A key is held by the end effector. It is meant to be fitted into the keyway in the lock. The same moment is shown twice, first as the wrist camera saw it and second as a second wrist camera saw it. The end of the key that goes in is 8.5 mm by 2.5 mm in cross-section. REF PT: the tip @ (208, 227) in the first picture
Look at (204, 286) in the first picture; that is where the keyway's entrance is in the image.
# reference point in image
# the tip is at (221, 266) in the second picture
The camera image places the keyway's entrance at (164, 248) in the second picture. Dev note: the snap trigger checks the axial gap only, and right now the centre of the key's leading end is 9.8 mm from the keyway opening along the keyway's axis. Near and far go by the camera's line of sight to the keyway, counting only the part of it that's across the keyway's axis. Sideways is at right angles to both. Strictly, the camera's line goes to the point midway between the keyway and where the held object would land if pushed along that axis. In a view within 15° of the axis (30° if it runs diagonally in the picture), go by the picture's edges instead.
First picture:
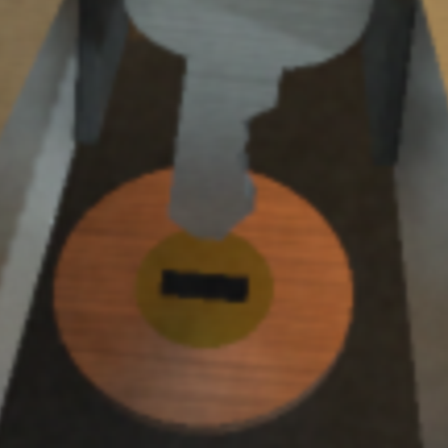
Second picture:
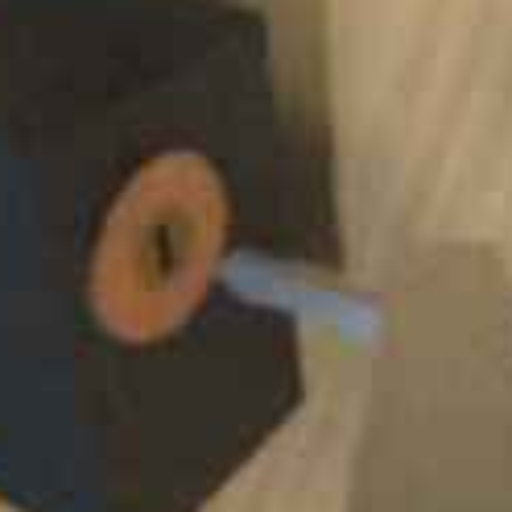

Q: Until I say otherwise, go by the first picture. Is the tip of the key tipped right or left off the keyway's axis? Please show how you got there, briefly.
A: Tip at (208, 227)
30 mm back along its center line: (240, 33)
If it were straight, that would be at (222, 29)
The difference has a component of 18.5 px right
At about 11.68 px/mm, that's 18.5 / 11.68 = 1.6 mm
Its back end leans asin(1.6 / 30) = 3° that way, so its tip points left
Final answer: Left
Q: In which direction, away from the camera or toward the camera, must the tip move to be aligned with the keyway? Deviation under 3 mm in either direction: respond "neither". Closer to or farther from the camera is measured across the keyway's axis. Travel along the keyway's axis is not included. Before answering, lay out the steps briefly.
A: The first picture: tip at (208, 227), keyway at (204, 286)
The second picture: tip at (221, 266), keyway at (164, 248)
Let g be the gap along the axis, d the offset away from the first picture's camera, and s the offset to the right in the first picture
s ≈ 0.0 mm
In the first picture it looks 5.7 mm out along the axis: 0.53 g + 0.85 d = 5.7
In the second picture it looks 8.4 mm out along the axis: 0.83 g + 0.38 d + 0.4 s = 8.4
Solving: g = 9.9 mm, d = 0.6 mm
Final answer: neither
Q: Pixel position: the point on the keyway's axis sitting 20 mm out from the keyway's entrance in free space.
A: (212, 172)
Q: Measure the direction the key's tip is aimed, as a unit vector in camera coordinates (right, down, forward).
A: [-0.14, 0.68, 0.72]
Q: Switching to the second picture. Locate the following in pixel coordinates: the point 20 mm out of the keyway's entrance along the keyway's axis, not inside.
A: (278, 288)
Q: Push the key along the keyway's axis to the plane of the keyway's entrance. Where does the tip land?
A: (167, 246)
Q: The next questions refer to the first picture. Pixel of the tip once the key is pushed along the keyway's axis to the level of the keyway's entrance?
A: (205, 281)
